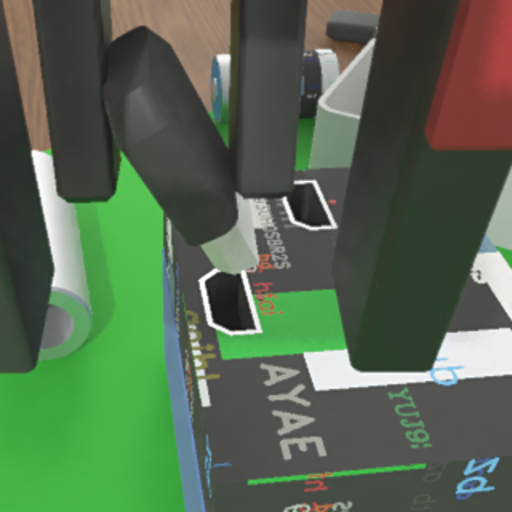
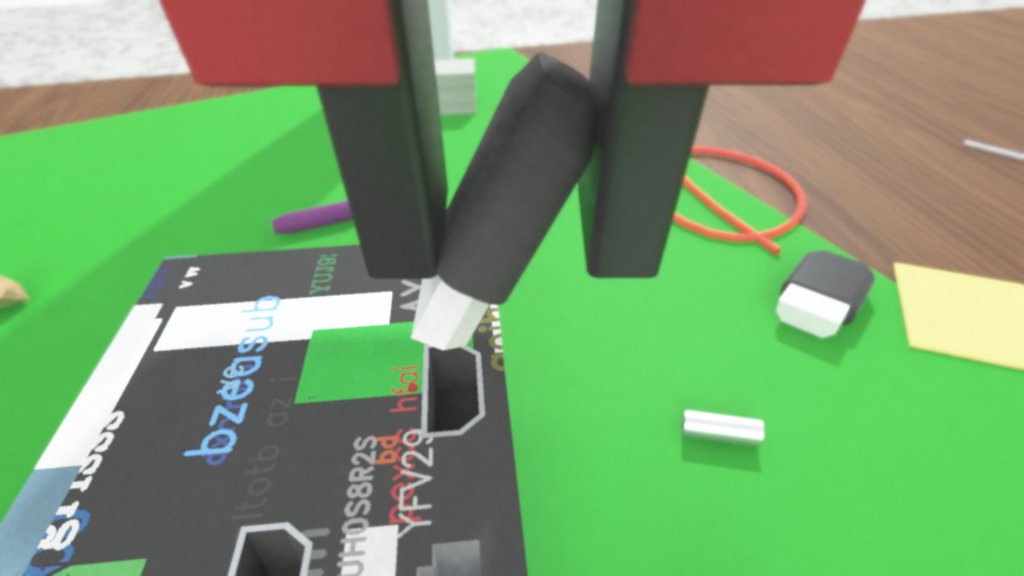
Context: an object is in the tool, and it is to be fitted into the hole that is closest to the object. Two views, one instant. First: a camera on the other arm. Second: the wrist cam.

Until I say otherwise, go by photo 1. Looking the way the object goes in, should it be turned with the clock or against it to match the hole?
Against it
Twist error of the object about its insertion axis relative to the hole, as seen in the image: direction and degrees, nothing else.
clockwise 5.3°
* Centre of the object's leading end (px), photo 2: (442, 310)
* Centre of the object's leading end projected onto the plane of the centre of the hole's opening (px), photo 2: (451, 381)
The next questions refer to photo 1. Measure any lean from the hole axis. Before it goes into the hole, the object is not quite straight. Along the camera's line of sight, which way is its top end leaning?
Toward the camera
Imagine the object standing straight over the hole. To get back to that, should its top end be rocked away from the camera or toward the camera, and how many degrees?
Away from the camera, 9.9 degrees.
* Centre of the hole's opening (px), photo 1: (228, 300)
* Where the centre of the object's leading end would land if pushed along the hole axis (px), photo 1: (230, 302)
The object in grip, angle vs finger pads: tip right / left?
Right
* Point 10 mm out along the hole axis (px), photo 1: (230, 265)
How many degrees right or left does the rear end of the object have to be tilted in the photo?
27.2° right.
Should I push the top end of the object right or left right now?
Right
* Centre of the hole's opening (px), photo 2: (452, 385)
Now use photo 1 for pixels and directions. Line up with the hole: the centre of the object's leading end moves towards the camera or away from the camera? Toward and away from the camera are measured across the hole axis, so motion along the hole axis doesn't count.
Away
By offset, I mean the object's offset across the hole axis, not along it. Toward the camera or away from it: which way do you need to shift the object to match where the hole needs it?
Away
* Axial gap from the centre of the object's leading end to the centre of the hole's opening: 18 mm
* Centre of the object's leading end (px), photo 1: (234, 238)
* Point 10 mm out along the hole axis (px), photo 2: (448, 347)
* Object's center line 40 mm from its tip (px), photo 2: (554, 102)
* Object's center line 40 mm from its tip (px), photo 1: (137, 81)
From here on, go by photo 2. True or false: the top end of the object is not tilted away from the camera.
False
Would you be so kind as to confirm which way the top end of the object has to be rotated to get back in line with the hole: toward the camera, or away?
Toward
